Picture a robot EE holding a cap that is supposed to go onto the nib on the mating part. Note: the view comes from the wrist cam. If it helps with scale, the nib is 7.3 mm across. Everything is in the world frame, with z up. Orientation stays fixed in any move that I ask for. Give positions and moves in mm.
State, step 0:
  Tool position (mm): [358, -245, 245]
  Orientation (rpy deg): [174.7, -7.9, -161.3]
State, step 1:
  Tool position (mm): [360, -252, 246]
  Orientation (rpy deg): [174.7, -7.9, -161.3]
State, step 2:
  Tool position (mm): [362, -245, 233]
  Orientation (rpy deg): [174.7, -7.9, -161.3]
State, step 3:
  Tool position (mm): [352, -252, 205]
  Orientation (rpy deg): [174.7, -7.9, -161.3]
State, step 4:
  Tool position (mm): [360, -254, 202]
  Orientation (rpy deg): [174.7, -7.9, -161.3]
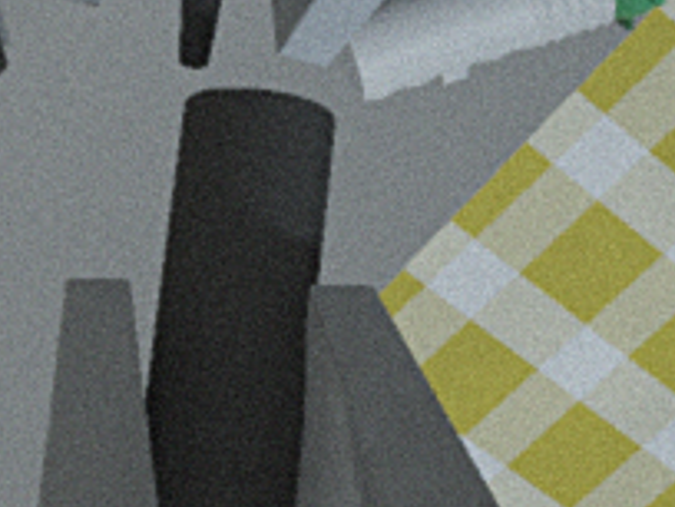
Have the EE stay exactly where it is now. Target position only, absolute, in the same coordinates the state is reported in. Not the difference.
[360, -254, 202]
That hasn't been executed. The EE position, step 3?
[352, -252, 205]
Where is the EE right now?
[360, -254, 202]
